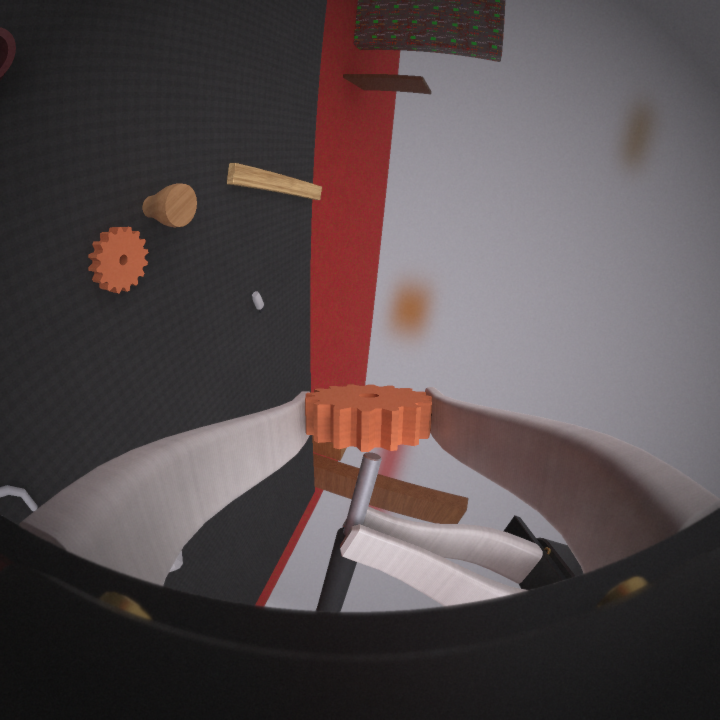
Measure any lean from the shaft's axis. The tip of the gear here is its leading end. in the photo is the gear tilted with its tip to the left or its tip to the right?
right
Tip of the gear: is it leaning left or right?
Right.
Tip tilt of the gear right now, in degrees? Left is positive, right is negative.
-12.0°
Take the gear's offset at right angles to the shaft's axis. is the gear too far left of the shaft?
yes
